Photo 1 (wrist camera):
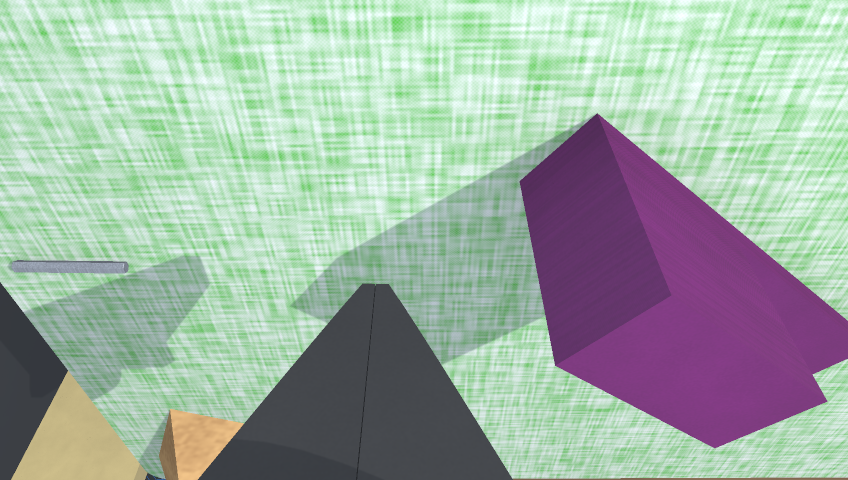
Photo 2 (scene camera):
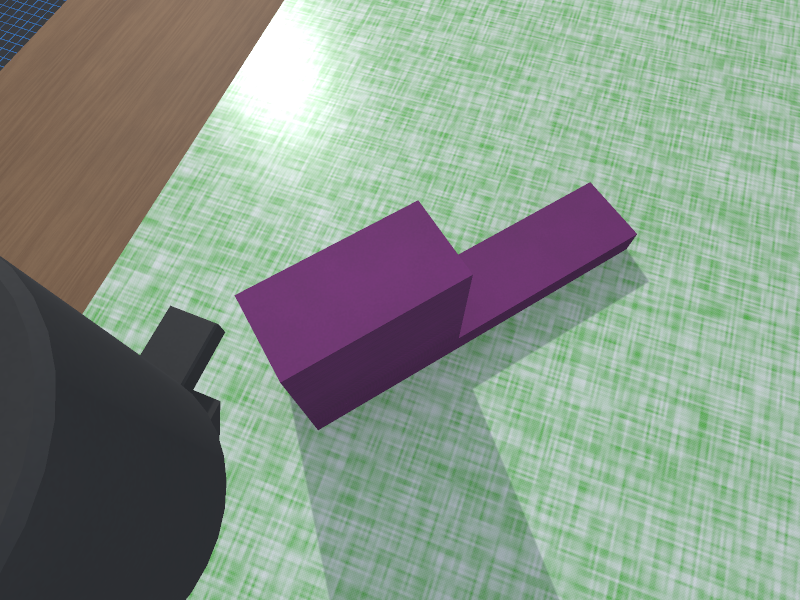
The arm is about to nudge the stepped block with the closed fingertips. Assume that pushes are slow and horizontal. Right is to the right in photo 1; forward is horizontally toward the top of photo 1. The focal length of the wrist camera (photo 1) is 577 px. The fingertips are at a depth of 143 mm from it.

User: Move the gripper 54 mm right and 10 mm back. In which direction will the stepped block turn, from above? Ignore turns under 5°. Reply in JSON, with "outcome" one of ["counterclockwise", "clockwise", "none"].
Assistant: {"outcome": "none"}

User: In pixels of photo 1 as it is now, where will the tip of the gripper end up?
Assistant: (587, 327)
